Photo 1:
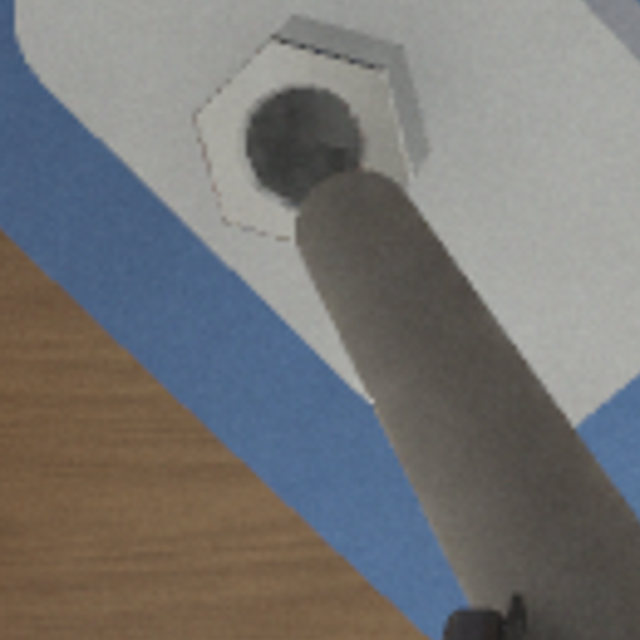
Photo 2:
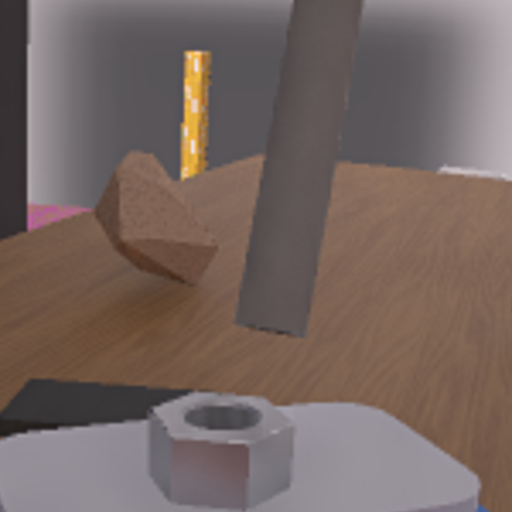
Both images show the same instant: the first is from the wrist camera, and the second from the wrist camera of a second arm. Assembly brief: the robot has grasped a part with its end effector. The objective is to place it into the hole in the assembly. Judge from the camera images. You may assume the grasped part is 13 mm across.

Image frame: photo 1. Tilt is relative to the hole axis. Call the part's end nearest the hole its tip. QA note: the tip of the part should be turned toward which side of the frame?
Right

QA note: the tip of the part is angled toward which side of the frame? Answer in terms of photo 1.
Left

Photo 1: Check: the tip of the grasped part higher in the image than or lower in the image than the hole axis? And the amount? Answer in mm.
lower, 5.4 mm

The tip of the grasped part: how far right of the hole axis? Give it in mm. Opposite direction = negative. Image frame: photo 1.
8.5

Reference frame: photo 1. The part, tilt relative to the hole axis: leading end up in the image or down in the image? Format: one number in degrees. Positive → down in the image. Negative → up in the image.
-1.1
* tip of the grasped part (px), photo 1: (355, 228)
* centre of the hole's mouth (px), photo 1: (301, 147)
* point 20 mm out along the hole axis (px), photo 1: (261, 196)
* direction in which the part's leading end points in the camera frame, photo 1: [-0.31, -0.48, 0.82]
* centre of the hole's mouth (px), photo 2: (221, 415)
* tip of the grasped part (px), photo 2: (269, 330)
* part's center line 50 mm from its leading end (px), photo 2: (317, 65)
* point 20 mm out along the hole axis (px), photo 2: (226, 305)
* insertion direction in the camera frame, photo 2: [-0.05, 0.93, 0.35]
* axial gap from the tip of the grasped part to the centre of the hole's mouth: 14.1 mm
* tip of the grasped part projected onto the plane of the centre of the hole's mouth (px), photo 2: (265, 404)
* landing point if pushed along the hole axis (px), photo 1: (378, 192)

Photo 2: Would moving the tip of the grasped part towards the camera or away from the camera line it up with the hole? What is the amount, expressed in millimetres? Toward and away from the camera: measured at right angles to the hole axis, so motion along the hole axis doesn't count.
towards, 6.3 mm

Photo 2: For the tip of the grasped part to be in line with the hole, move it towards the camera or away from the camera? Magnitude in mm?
towards, 6.3 mm

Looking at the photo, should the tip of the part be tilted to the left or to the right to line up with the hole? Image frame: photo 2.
To the right.
